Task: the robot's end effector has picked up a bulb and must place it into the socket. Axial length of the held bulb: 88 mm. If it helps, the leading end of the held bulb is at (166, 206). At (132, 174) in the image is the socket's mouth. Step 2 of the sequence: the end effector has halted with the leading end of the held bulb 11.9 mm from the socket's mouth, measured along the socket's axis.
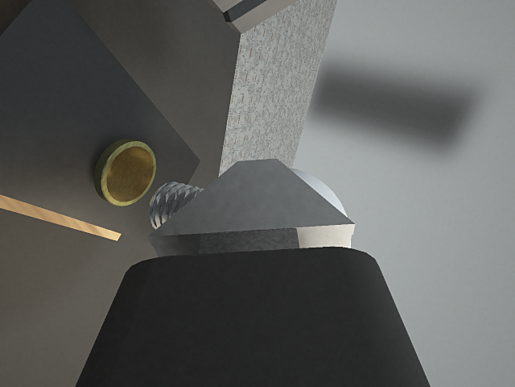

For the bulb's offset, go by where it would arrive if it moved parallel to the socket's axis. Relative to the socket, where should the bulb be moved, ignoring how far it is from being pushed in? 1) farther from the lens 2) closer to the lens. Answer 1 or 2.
2
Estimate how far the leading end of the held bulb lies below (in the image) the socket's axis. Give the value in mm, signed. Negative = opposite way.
7.3
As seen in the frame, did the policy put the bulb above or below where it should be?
Below
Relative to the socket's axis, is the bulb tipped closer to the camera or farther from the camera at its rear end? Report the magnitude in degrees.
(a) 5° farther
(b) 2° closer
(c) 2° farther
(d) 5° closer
d
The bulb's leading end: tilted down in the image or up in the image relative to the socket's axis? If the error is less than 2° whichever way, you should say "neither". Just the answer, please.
down
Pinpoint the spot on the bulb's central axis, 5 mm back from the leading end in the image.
(174, 208)
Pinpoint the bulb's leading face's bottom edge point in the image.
(158, 229)
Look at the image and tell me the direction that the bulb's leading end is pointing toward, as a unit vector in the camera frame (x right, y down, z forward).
[-0.91, -0.19, 0.37]
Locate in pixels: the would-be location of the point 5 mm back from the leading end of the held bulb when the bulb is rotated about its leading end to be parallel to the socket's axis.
(174, 209)
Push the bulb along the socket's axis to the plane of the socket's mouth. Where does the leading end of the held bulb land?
(147, 198)
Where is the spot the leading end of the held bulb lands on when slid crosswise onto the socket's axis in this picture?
(152, 183)
